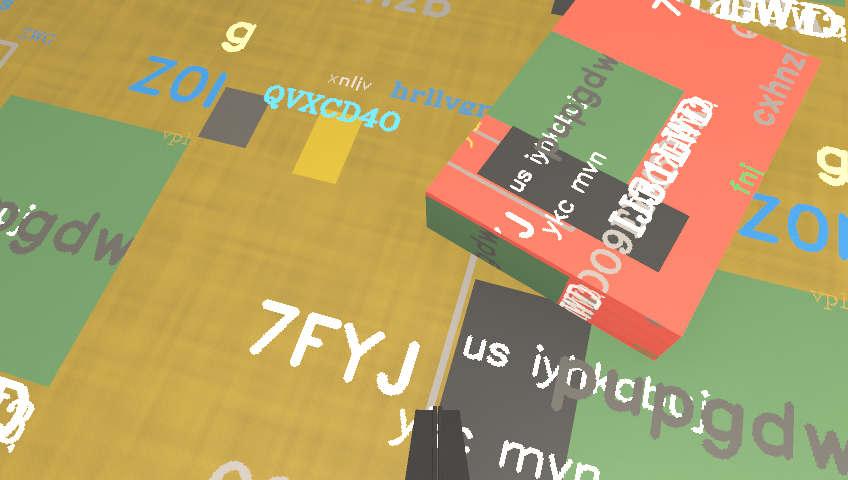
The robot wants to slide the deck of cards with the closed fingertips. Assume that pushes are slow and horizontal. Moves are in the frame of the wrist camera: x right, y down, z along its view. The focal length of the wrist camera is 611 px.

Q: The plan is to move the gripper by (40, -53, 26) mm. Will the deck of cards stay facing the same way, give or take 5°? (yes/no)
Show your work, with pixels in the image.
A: The push goes from (437, 427) to (602, 174).
In the image, it goes mostly up.
The center of mass is at (624, 143).
The push's line passes through the center of mass.
Pushing up, through the center of mass, slides it with almost no turn.
Answer: yes
